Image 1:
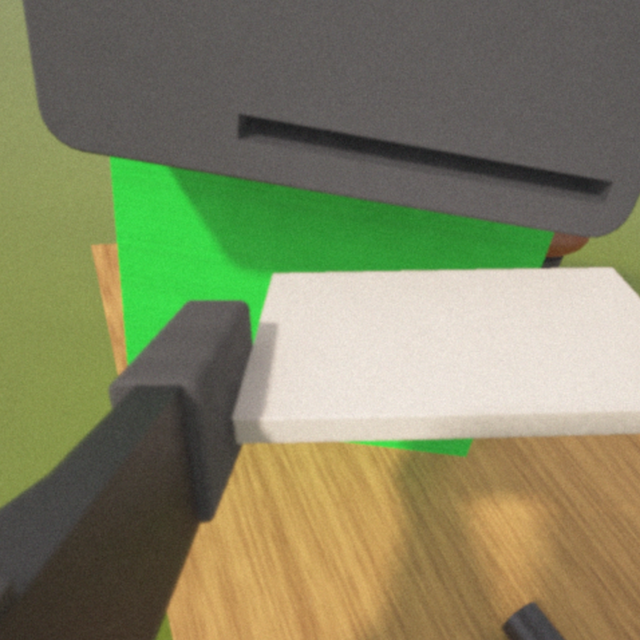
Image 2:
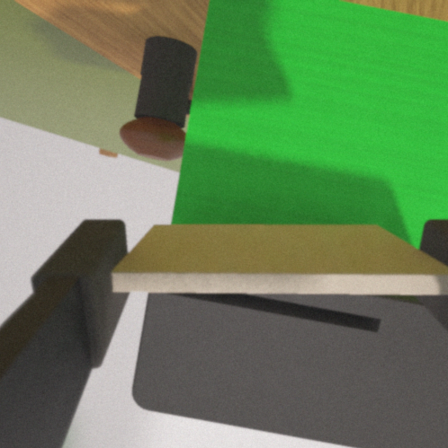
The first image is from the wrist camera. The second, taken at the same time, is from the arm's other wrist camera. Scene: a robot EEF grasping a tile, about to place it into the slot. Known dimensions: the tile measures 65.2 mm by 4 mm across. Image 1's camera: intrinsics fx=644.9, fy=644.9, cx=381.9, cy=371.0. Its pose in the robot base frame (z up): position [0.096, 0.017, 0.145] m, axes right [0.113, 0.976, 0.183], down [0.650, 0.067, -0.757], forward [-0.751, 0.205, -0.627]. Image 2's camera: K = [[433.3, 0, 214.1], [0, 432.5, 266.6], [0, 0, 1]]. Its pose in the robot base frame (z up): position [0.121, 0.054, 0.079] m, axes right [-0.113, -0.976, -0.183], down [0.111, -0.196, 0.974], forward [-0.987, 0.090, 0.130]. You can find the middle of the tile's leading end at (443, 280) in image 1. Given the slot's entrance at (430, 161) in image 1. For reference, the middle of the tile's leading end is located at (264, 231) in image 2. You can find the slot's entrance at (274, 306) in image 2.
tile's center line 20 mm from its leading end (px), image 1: (457, 326)
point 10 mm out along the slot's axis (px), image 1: (434, 185)
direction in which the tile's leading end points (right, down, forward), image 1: [-0.04, -0.51, 0.86]
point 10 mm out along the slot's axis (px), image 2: (279, 314)
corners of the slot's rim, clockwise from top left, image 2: (170, 279), (381, 319), (377, 332), (167, 293)
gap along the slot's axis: 1.3 mm
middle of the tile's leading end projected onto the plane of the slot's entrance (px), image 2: (263, 231)
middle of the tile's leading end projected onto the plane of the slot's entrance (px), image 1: (442, 276)
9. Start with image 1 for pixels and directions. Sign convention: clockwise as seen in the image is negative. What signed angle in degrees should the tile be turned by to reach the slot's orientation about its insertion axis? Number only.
-11
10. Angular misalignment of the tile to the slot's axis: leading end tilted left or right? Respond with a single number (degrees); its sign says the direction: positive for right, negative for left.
-3
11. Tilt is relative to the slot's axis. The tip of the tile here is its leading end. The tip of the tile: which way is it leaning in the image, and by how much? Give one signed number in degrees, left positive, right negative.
3°
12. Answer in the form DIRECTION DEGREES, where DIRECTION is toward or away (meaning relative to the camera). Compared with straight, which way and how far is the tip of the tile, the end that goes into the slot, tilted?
away 8
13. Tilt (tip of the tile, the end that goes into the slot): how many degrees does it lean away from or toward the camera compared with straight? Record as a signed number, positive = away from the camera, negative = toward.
8°
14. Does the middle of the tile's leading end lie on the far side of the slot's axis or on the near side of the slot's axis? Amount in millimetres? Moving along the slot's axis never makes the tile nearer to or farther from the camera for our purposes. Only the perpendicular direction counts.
23.3 mm to the far side
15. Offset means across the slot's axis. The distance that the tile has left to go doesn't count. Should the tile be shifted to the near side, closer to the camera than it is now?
Yes
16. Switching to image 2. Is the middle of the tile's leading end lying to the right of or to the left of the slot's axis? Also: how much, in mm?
3.6 mm left
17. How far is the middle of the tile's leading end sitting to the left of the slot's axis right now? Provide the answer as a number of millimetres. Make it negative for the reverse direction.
3.6
